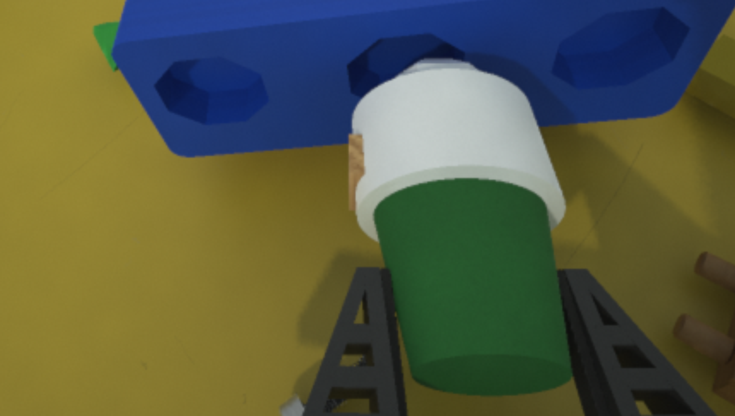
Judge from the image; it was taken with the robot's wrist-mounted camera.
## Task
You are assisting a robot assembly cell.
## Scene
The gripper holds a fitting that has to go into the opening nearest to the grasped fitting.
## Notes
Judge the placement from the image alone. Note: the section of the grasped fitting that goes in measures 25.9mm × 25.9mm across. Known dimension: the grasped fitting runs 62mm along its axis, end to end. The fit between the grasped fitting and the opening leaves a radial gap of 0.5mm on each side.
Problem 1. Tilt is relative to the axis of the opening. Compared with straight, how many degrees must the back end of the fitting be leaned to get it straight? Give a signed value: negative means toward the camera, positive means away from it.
+7°
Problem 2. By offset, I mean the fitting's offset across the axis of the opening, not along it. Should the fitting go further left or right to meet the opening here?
left
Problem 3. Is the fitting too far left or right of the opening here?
right
